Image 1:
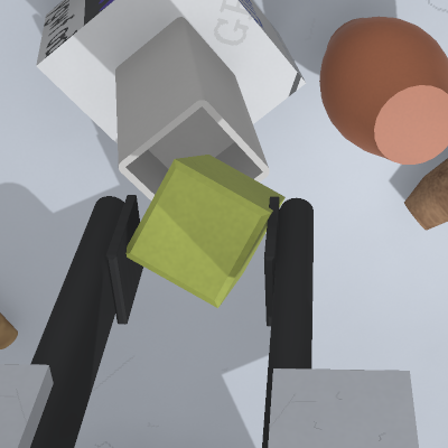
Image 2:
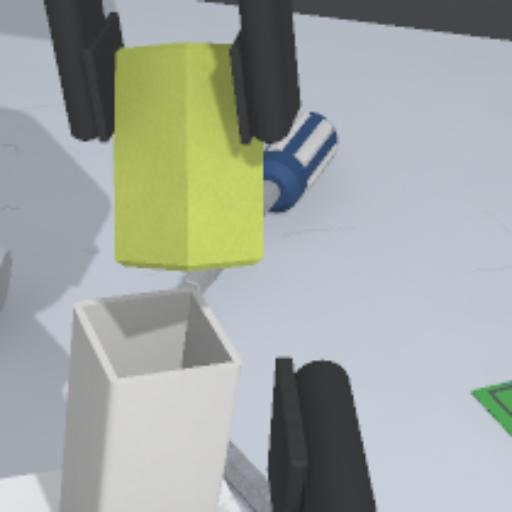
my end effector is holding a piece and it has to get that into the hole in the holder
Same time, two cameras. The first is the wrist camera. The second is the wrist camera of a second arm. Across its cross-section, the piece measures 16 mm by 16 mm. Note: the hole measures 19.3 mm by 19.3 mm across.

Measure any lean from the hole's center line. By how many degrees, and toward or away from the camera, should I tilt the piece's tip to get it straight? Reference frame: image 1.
29 degrees, toward the camera.
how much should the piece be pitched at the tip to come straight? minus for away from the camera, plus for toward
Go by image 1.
+29°
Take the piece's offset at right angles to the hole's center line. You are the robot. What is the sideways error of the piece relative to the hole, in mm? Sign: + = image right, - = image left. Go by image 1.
+4 mm
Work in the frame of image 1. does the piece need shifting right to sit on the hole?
no
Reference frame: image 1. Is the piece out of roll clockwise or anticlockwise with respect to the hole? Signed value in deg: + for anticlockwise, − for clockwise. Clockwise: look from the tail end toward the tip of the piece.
23
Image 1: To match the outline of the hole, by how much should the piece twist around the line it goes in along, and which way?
Clockwise, 23°.
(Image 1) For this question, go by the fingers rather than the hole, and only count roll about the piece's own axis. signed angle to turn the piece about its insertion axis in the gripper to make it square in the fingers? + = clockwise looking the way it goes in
-29°
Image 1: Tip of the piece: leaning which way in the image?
Right
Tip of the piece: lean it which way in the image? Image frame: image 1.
Left
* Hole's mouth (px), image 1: [195, 169]
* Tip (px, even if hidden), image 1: [226, 213]
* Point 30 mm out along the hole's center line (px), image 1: [212, 254]
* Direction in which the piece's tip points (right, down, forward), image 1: [0.06, -0.06, 1.00]
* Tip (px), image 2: [188, 265]
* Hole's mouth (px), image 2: [156, 333]
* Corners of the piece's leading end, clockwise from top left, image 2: [124, 266], [189, 260], [253, 265], [187, 271]
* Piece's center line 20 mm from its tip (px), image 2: [187, 134]
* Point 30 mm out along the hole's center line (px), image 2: [174, 172]
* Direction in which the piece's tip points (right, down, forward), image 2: [0.02, 0.99, 0.14]
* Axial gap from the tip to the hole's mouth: 15 mm
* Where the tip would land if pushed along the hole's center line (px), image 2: [178, 344]
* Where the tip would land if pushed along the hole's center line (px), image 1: [217, 173]
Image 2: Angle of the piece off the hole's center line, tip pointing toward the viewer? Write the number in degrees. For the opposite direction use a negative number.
29
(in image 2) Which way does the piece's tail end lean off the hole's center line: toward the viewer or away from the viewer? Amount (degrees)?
29° away
